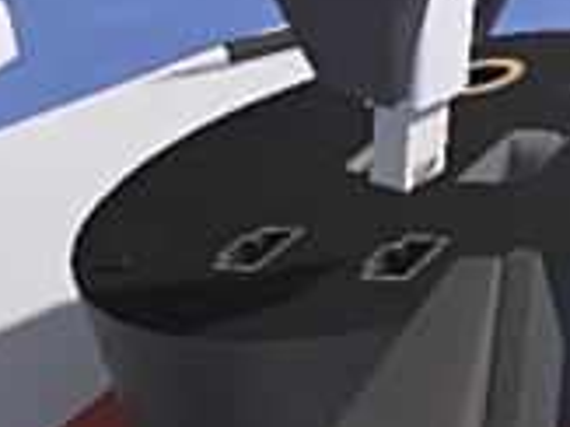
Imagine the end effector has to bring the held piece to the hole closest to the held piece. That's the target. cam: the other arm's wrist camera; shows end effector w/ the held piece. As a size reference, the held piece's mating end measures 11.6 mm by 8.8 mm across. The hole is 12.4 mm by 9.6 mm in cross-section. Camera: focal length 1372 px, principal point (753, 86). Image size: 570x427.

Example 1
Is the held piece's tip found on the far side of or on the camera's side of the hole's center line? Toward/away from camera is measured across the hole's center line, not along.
far side

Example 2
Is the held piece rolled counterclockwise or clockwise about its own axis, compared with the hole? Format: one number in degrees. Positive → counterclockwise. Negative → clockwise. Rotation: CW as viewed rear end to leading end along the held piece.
0

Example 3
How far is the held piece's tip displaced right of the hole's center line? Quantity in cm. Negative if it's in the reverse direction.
0.4

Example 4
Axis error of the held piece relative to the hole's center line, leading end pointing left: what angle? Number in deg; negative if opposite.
17

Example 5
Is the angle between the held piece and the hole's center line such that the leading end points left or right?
left
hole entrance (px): (406, 257)
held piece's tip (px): (407, 176)
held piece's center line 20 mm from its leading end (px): (415, 65)
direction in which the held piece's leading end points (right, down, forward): [-0.15, 0.94, 0.32]
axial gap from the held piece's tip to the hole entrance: 1.3 cm
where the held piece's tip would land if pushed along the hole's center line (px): (425, 243)
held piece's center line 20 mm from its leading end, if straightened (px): (378, 68)
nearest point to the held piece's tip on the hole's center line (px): (387, 189)
